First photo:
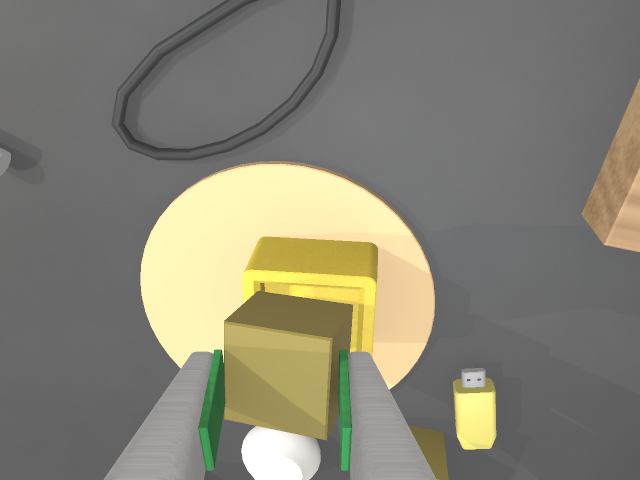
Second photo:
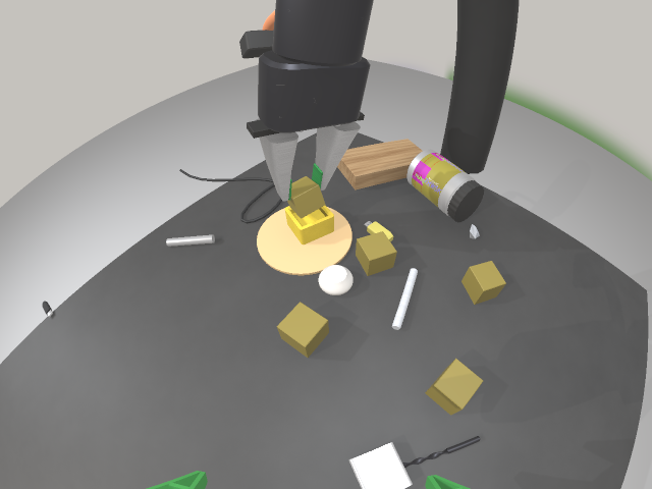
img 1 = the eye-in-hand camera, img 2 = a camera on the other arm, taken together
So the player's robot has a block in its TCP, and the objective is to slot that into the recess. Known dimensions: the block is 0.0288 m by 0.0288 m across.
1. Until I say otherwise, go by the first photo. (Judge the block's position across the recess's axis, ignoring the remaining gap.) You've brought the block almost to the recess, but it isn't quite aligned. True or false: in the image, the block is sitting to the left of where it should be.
True
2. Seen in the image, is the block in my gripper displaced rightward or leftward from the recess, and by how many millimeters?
Leftward, 1 mm
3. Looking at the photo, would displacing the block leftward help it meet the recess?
No
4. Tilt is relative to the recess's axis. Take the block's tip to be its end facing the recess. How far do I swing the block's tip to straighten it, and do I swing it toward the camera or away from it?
10°, toward the camera
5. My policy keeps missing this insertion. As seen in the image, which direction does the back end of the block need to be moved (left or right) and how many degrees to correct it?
Right, 11 degrees
